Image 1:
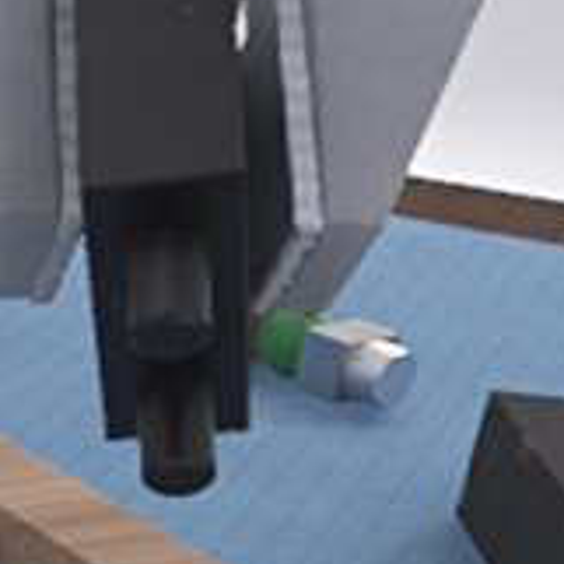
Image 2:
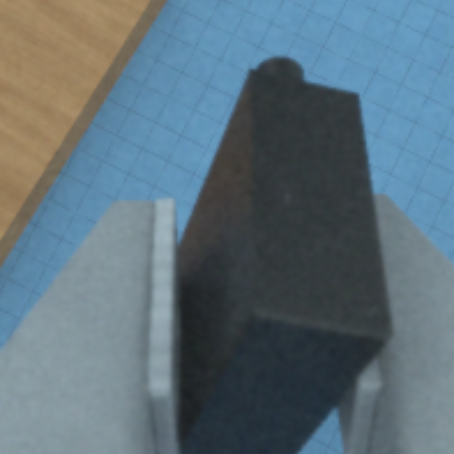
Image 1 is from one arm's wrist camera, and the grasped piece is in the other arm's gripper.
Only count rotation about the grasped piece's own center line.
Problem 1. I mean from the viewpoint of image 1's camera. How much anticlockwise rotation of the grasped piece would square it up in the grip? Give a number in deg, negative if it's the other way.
-17
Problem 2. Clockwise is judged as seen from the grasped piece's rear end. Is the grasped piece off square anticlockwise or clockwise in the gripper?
Clockwise
